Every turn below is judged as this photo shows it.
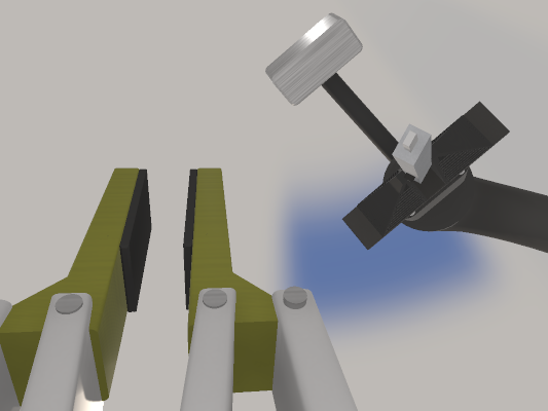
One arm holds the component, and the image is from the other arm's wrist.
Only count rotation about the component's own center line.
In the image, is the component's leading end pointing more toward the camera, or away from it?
Toward

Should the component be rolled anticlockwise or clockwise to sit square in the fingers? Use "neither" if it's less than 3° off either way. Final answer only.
Clockwise

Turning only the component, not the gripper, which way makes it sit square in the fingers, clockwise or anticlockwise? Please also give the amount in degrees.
Clockwise, 20°
